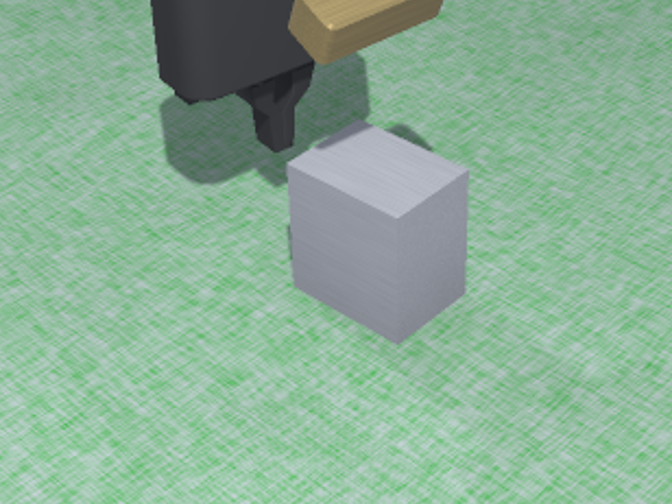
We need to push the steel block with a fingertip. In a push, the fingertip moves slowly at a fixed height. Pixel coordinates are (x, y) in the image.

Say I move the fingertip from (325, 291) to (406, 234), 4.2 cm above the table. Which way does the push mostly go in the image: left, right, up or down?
right

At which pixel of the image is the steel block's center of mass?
(378, 230)

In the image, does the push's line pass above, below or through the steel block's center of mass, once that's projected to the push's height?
Below it

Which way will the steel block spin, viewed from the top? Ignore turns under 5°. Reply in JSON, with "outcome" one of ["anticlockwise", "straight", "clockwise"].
{"outcome": "anticlockwise"}
